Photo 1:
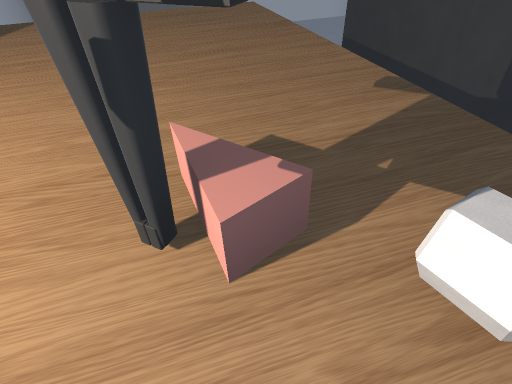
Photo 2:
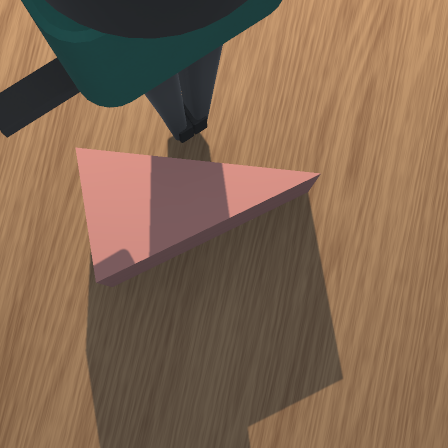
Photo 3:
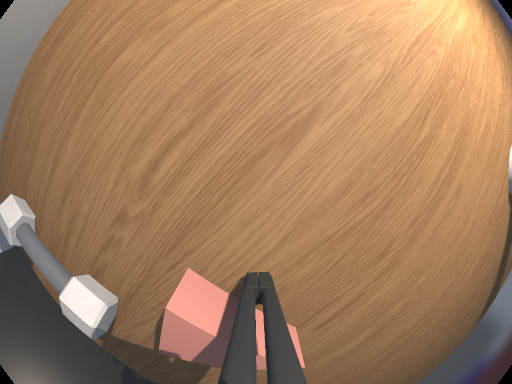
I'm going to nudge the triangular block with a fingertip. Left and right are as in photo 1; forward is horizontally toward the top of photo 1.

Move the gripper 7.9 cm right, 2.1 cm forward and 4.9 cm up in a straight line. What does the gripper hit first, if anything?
The triangular block
